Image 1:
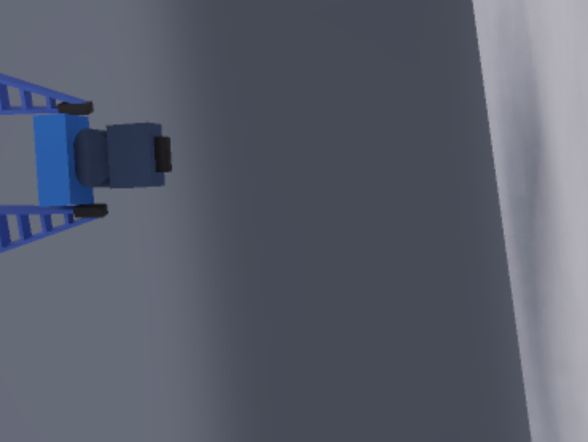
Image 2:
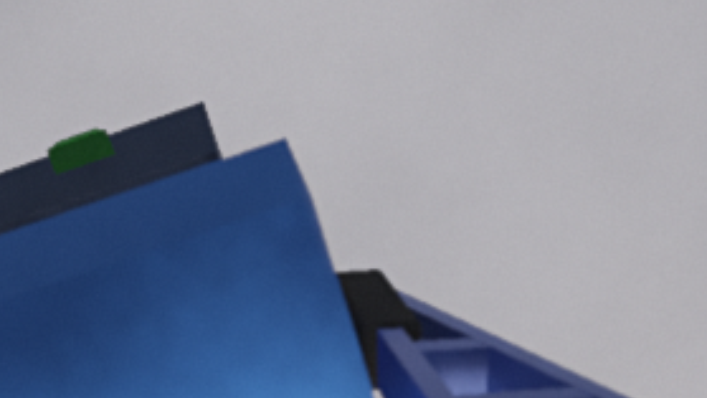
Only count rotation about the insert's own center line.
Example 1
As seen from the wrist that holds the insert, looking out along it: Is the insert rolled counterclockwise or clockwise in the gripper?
Counterclockwise

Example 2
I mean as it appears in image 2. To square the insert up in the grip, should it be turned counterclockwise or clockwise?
Clockwise
